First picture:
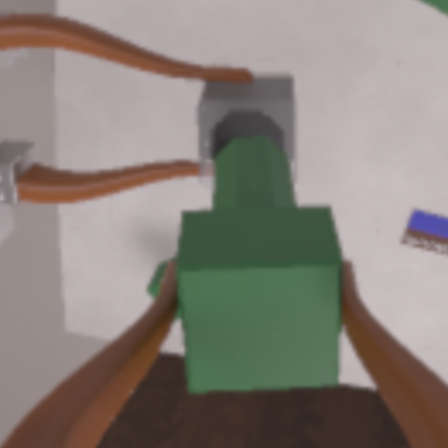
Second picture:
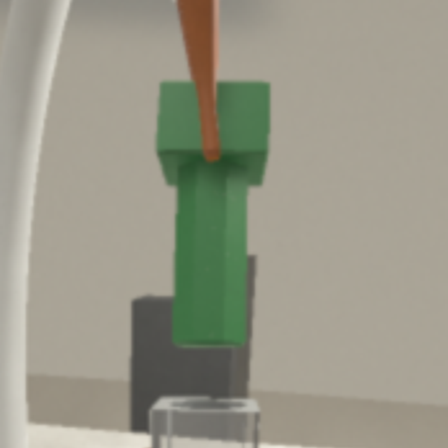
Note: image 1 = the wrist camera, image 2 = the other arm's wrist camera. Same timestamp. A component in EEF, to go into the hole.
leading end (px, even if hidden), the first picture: (251, 169)
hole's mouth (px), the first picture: (246, 144)
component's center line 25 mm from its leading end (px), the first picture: (254, 207)
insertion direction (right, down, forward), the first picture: [-0.04, -0.50, 0.87]
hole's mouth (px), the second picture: (207, 403)
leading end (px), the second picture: (209, 346)
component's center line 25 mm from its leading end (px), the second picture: (210, 265)
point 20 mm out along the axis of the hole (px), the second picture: (208, 338)
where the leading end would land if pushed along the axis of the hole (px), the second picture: (208, 403)
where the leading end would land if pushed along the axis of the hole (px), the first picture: (254, 145)

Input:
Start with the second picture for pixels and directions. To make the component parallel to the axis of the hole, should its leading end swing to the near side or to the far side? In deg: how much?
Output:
far side, 3 degrees

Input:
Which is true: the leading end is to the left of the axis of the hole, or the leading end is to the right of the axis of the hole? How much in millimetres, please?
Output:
right, 0.3 mm

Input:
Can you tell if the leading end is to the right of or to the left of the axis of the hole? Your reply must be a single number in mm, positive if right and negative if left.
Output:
0.3

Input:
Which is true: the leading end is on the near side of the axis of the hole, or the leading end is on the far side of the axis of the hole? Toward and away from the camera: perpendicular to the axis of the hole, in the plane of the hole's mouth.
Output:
far side

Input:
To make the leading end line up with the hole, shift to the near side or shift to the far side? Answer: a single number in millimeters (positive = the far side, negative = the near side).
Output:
-2.3

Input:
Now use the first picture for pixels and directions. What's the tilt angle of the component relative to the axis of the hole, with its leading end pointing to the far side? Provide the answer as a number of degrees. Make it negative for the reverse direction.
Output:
1
